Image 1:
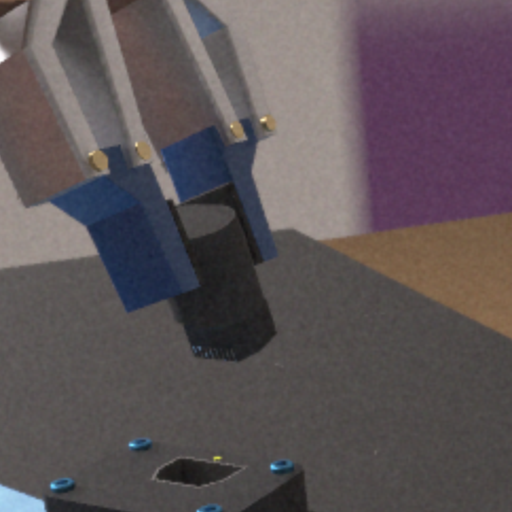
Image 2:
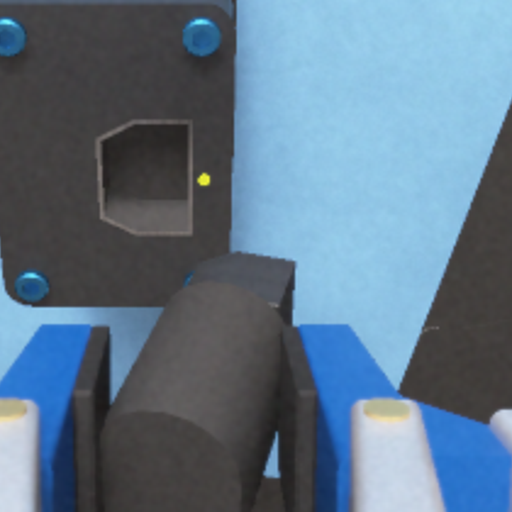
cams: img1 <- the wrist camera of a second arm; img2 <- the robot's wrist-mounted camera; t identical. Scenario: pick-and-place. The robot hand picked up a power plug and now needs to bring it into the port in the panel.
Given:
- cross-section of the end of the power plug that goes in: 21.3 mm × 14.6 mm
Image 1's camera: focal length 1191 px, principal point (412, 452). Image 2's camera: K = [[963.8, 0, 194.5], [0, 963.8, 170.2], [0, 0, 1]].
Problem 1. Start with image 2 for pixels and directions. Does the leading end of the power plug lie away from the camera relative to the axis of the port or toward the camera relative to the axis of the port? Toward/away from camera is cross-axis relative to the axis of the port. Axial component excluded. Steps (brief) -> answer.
Image 2: tip at (245, 310), port at (145, 179)
Image 1: tip at (231, 345), port at (194, 472)
Let g be the gap along the axis, d the offset away from image 2's camera, and s the offset to the right in image 2
s ≈ 16.4 mm
In image 2 it looks 18.4 mm out along the axis: 0.49 g + 0.87 d - 0.08 s = 18.4
In image 1 it looks 32.6 mm out along the axis: 0.93 g - 0.24 d + 0.27 s = 32.6
Solving: g = 31.6 mm, d = 4.9 mm
Final answer: away
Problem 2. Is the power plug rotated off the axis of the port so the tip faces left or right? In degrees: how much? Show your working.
Tip at (245, 310)
30 mm back along its center line: (185, 450)
If it were straight, that would be at (256, 458)
The difference has a component of 70.4 px left
At about 8.04 px/mm, that's 70.4 / 8.04 = 8.8 mm
Its rear end leans asin(8.8 / 30) = 17° that way, so its tip points right
Final answer: 17 degrees right
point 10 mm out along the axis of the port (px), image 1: (189, 438)
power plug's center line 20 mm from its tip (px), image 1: (209, 281)
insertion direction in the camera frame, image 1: [0.06, 0.93, 0.36]
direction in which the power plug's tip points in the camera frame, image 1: [0.20, 0.79, 0.58]
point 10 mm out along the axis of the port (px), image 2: (142, 208)
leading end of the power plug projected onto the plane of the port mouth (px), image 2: (237, 203)
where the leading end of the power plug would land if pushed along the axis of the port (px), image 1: (244, 453)
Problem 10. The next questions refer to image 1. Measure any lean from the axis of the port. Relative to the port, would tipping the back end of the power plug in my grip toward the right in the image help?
Yes
